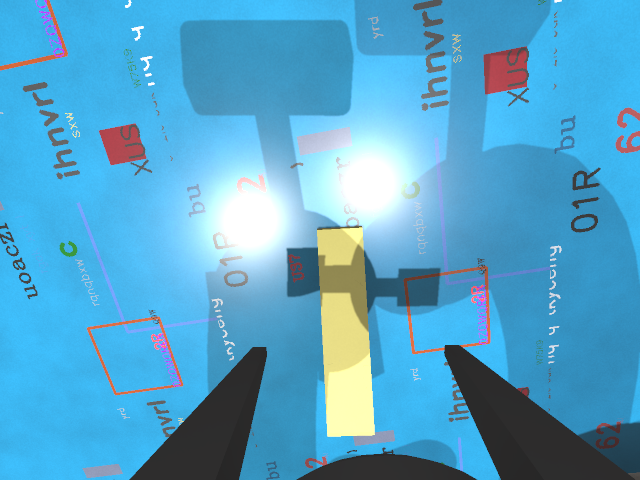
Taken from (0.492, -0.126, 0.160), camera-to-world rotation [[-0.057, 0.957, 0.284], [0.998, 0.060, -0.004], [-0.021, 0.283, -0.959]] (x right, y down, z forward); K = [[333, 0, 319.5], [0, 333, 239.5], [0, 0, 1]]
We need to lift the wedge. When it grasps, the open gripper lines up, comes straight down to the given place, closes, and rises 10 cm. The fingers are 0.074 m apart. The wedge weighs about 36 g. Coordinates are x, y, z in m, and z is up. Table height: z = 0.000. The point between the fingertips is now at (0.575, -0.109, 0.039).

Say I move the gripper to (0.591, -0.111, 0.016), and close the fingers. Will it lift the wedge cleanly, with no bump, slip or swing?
Yes

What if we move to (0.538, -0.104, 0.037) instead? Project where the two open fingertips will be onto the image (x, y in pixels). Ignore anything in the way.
(281, 266) and (470, 263)

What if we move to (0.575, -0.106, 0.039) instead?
(273, 351) and (450, 349)
